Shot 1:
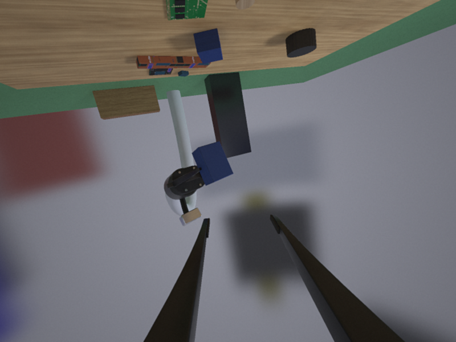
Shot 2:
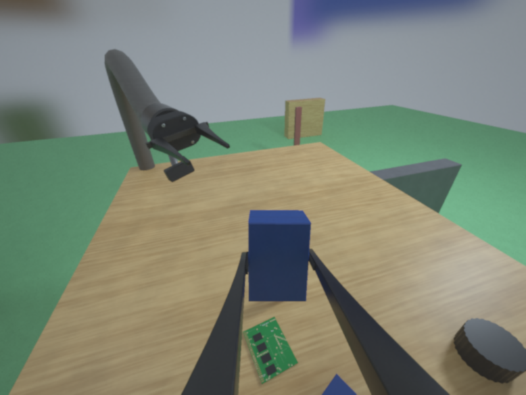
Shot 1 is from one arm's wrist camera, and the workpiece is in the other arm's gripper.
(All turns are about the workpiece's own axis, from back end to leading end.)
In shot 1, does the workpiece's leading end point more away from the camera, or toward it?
Toward

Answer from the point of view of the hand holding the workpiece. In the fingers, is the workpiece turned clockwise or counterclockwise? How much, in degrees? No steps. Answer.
Clockwise, 3 deg

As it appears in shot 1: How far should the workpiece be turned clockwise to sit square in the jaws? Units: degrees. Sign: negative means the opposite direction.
+3

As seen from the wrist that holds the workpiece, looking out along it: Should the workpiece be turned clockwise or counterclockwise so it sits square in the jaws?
Counterclockwise
